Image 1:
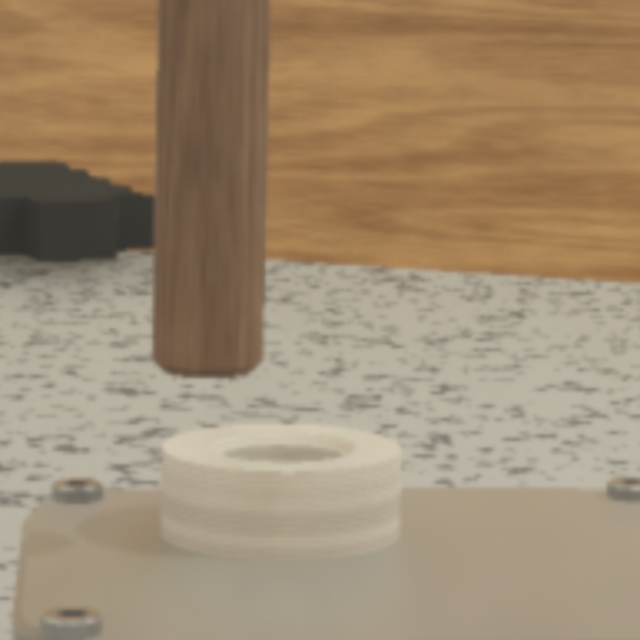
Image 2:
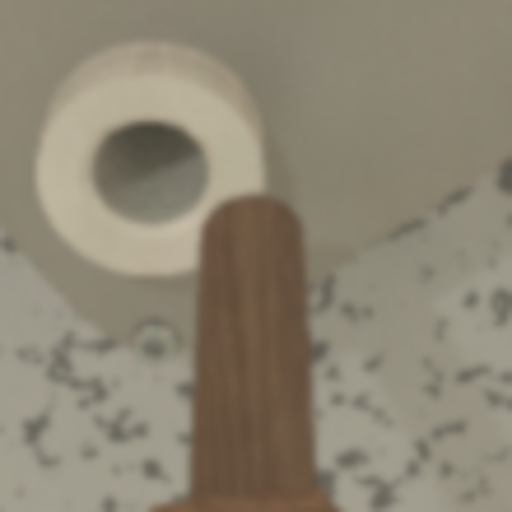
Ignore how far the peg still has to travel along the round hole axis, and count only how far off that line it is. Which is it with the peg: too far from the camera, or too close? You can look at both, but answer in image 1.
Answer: Too close to the camera, 8.1 mm.
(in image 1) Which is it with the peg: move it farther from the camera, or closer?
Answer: Move it farther from the camera, 8.1 mm.
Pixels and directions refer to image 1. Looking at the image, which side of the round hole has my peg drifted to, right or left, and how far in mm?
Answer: Left, 7.7 mm
